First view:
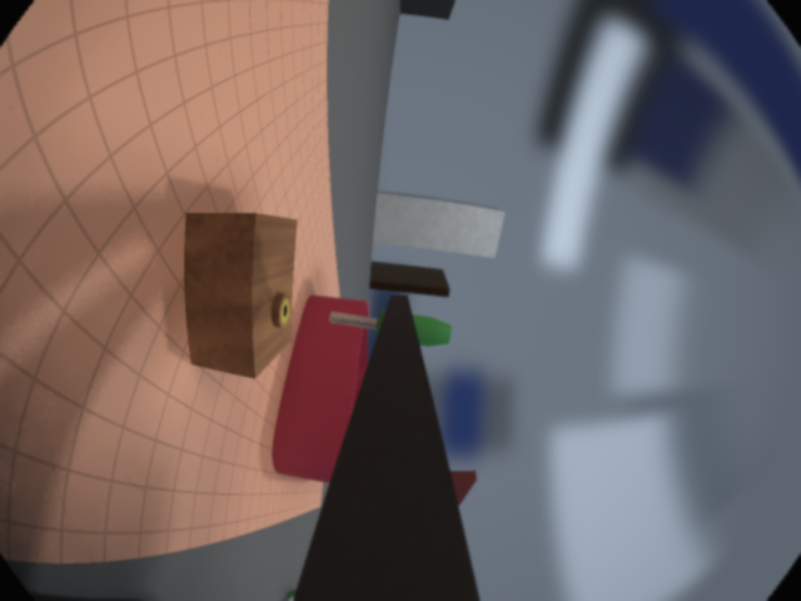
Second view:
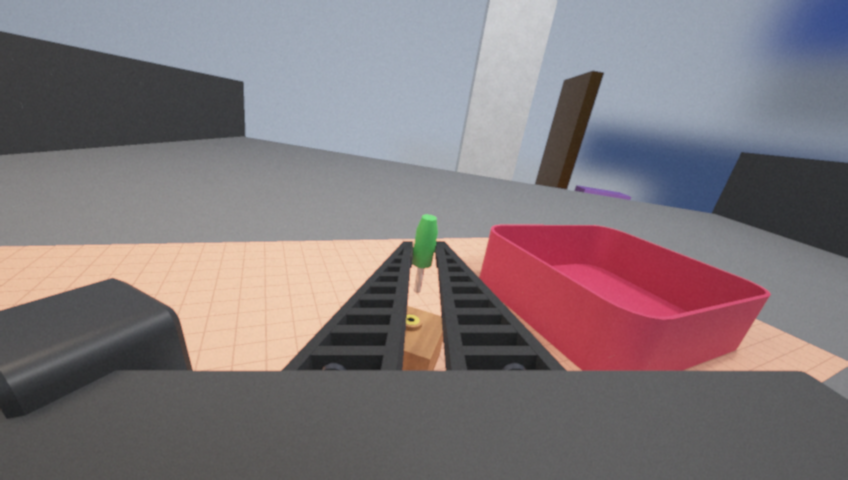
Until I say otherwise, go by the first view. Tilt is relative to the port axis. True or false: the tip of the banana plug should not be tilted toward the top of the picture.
True

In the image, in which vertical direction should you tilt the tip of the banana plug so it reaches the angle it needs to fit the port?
Down

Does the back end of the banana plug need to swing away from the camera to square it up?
Yes

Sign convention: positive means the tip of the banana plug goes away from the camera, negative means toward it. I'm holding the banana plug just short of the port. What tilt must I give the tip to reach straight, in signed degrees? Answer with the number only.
-4

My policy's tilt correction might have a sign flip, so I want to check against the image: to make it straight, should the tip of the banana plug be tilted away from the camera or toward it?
The tip should be tilted toward the camera.
